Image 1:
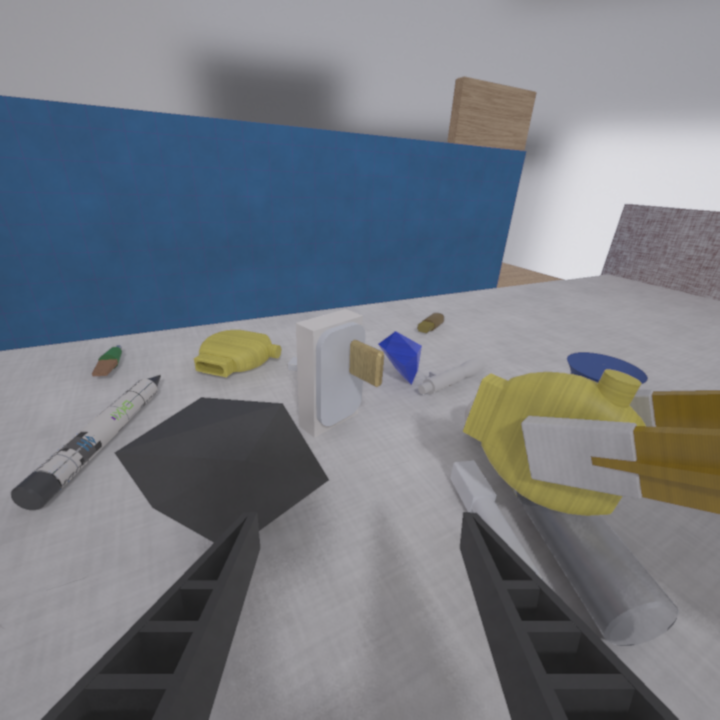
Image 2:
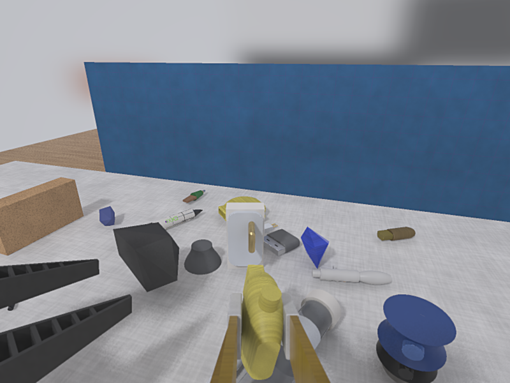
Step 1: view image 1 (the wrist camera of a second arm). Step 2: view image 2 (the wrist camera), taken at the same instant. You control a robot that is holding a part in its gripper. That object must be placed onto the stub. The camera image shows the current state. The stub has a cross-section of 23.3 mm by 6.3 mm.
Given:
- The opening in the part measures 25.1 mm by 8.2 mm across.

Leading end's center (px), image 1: (476, 402)
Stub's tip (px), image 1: (381, 370)
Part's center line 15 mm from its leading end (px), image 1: (507, 417)
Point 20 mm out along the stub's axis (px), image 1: (409, 384)
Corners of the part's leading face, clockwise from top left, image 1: (481, 378), (490, 372), (471, 423), (461, 432)
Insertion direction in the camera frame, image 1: [-0.71, -0.35, 0.61]
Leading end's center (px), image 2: (252, 279)
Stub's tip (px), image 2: (251, 243)
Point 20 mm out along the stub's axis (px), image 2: (252, 256)
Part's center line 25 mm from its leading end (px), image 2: (256, 306)
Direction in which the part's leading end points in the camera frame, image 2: [-0.11, -0.47, 0.88]
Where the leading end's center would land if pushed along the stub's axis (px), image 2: (251, 237)
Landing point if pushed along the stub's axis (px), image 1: (382, 359)
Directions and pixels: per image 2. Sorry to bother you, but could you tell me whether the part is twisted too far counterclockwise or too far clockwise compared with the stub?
Clockwise
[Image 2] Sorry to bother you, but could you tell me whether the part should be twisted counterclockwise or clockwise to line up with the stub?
Counterclockwise
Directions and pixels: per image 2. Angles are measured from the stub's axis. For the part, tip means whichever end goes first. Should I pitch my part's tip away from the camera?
Yes.
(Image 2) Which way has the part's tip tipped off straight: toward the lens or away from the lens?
Toward the lens, by 5°.
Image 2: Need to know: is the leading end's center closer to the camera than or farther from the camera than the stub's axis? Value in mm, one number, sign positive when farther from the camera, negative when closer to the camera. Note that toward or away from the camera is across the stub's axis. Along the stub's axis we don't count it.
-7.3
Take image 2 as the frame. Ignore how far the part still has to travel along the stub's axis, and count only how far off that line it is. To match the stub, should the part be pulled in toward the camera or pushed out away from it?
Pushed out
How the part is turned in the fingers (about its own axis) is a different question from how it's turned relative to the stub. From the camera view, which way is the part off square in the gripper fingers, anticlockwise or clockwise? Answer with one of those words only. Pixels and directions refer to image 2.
clockwise
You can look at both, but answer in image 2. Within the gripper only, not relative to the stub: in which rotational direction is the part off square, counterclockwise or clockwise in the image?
Clockwise
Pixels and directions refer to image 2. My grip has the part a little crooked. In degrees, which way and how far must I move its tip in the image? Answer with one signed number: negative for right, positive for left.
-5°
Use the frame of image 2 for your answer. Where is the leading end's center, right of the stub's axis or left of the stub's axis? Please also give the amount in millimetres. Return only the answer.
0.1 mm left
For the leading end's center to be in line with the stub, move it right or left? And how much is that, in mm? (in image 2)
0.1 mm right
